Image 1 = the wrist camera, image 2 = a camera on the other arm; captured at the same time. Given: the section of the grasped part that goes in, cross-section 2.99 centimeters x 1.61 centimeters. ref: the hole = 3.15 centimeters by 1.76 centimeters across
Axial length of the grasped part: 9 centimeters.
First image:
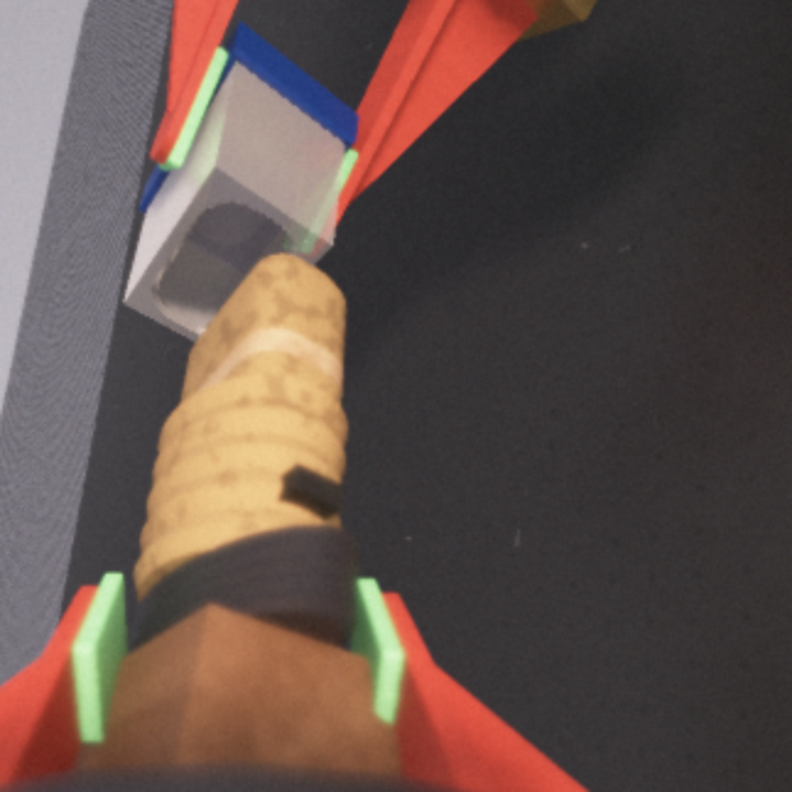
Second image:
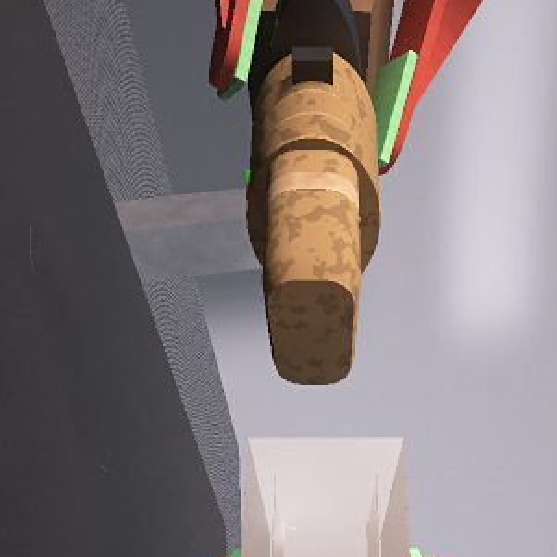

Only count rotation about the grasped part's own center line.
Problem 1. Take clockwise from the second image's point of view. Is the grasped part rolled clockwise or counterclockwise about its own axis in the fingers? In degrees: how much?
Counterclockwise, 31.0°

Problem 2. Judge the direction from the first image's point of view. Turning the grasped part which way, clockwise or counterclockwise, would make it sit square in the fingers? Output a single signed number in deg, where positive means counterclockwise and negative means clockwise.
31.0
